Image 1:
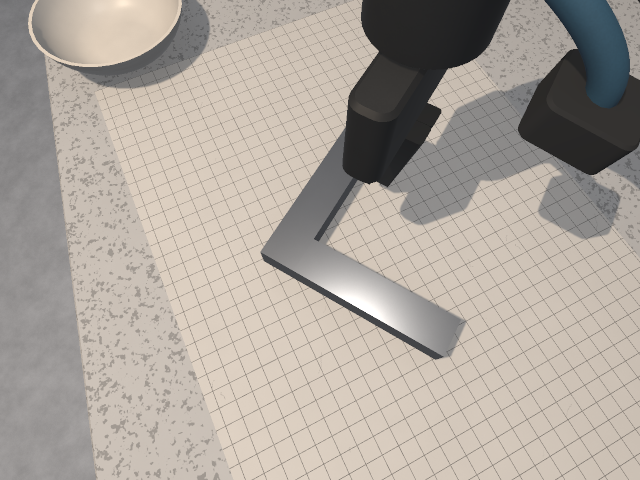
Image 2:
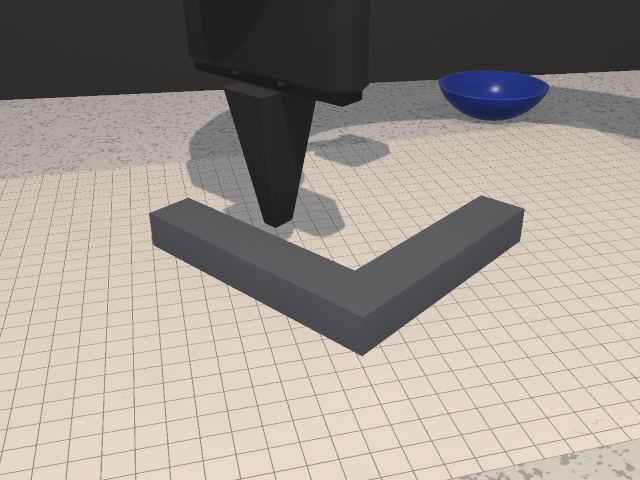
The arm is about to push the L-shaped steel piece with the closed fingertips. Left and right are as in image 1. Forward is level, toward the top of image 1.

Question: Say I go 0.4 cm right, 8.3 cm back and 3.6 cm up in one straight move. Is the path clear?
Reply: Yes
